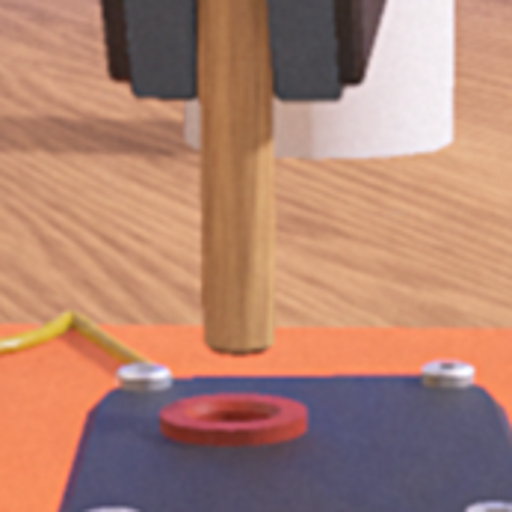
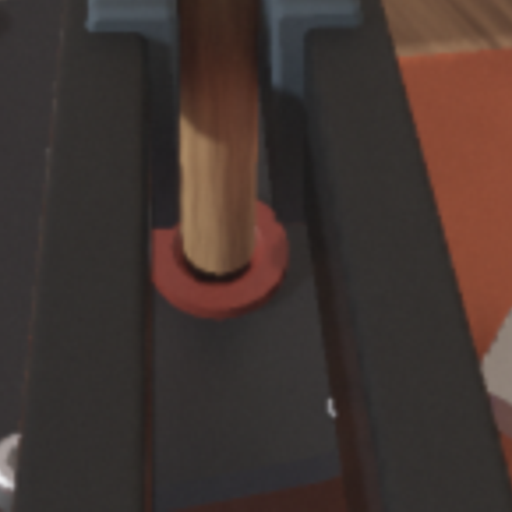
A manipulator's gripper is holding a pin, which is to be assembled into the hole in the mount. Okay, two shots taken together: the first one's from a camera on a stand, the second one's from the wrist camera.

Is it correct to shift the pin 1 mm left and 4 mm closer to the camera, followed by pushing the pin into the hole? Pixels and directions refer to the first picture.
Yes. It's already straight, so go ahead.
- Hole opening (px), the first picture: [233, 411]
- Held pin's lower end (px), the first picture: [239, 351]
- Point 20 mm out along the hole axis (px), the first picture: [229, 200]
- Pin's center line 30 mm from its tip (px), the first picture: [235, 32]
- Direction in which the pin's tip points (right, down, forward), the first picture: [-0.01, 0.97, 0.25]
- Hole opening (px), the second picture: [217, 246]
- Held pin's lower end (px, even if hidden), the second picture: [219, 246]
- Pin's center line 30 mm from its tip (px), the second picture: [217, 34]
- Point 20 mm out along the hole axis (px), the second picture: [217, 114]
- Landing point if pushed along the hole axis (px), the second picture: [219, 278]
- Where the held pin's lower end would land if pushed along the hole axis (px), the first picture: [240, 402]
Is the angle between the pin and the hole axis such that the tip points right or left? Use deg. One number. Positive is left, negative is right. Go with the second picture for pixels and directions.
0
